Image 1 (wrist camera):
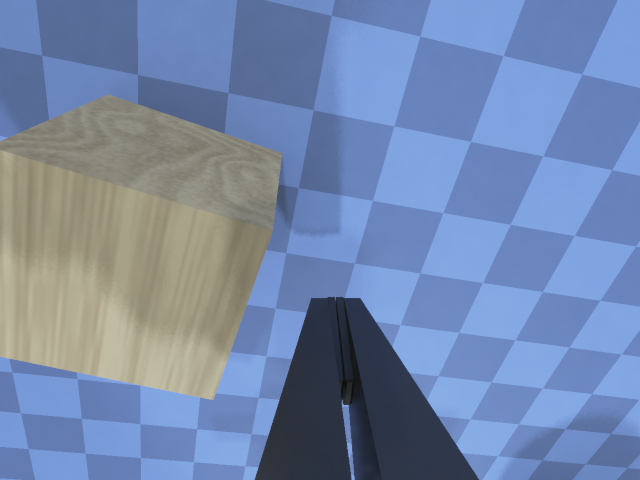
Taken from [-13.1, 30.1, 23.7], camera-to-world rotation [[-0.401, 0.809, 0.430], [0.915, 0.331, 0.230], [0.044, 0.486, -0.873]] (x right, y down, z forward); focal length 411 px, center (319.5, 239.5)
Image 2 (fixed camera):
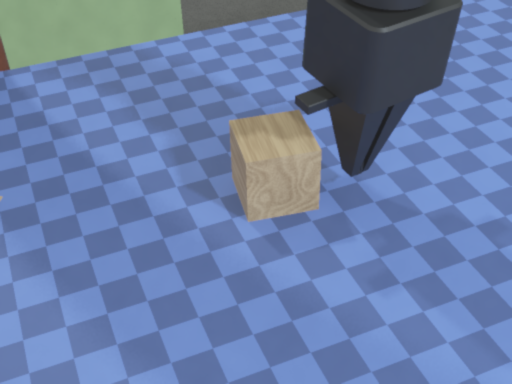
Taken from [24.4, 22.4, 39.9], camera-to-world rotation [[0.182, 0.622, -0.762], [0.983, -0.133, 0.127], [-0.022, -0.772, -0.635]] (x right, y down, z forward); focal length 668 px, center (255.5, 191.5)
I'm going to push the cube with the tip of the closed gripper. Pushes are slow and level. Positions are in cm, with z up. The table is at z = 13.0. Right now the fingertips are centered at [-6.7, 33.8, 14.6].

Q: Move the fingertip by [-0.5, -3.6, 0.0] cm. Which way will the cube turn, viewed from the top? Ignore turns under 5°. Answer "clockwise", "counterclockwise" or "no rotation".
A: no rotation

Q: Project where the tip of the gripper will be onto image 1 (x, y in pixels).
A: [215, 251]

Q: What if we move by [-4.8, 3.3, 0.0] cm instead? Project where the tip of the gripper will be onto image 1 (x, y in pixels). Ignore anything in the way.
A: [533, 204]
